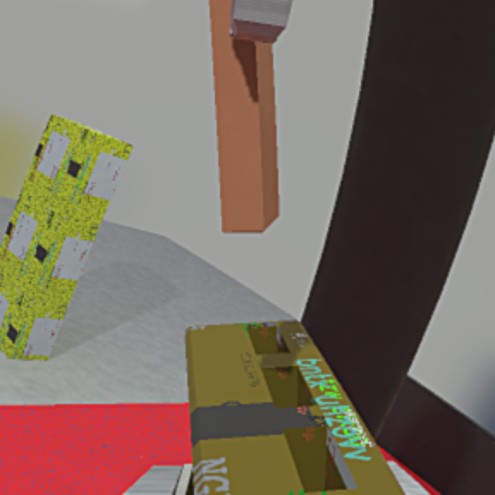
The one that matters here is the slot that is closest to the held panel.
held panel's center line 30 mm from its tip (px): [244, 48]
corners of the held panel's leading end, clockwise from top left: [222, 232], [243, 216], [279, 216], [263, 232]
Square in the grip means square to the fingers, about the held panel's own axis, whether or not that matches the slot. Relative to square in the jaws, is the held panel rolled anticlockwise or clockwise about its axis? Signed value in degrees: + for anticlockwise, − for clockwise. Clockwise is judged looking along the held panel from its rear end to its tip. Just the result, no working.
-17
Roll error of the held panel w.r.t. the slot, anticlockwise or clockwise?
clockwise
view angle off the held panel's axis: 82°
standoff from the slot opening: 31 mm
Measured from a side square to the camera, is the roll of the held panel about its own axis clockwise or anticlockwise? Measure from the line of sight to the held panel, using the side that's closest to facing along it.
clockwise
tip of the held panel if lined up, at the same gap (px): [285, 220]
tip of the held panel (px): [253, 224]
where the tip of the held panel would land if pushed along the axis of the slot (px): [257, 393]
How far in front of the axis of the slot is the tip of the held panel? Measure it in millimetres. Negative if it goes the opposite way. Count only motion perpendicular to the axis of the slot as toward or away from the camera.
3
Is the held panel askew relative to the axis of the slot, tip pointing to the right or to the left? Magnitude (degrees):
0°
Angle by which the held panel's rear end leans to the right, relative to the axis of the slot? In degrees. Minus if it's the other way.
0
